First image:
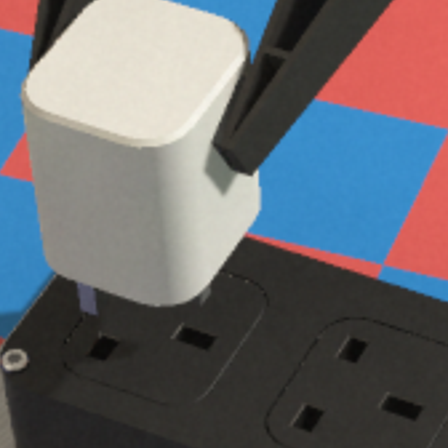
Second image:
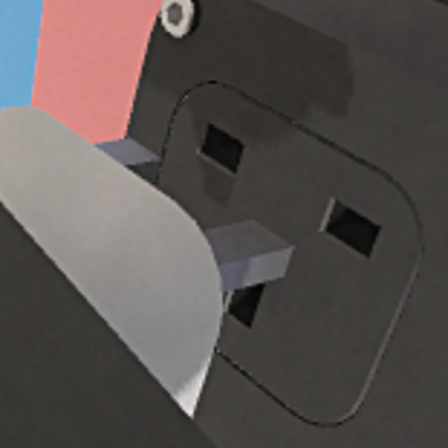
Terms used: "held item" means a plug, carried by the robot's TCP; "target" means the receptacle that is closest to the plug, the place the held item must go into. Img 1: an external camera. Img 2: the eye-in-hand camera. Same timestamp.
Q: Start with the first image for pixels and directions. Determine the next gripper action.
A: It's lined up and straight, so guide it straight in.
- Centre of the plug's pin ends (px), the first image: (159, 284)
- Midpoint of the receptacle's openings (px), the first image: (165, 326)
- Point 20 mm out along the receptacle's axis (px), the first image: (157, 263)
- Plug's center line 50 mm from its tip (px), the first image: (141, 114)
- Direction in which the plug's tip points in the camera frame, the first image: [-0.01, 0.69, 0.72]
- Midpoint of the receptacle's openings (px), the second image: (259, 249)
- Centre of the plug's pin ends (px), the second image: (184, 266)
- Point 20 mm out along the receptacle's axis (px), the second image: (144, 277)
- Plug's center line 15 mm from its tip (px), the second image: (92, 289)
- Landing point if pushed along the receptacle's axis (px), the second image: (259, 248)
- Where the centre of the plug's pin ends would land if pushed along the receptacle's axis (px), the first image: (164, 326)
